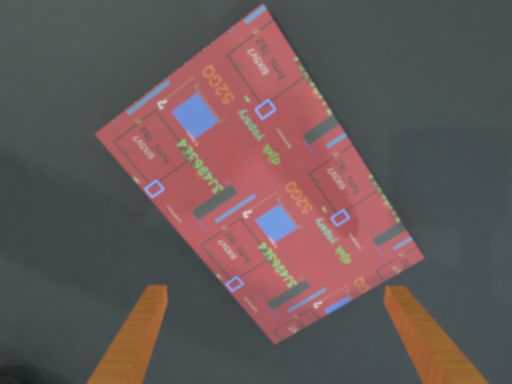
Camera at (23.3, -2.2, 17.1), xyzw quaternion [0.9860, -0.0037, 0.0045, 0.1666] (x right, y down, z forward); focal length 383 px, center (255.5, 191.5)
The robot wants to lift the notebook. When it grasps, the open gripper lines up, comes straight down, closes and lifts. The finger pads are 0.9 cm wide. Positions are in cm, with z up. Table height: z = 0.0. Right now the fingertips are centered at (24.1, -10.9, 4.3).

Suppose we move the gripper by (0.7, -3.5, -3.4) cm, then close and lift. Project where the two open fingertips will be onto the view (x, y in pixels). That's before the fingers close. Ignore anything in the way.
(199, 313) and (368, 314)

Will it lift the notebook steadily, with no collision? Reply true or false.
false

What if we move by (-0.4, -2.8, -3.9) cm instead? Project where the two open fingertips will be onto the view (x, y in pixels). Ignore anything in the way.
(179, 295) and (345, 296)

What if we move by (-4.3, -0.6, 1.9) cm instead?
(30, 341) and (277, 341)

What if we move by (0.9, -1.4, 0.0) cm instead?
(192, 321) and (404, 322)

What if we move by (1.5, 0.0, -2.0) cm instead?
(210, 265) and (403, 266)

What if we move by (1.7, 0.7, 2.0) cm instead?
(203, 309) and (457, 309)

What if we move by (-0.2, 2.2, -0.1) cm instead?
(156, 241) and (384, 242)
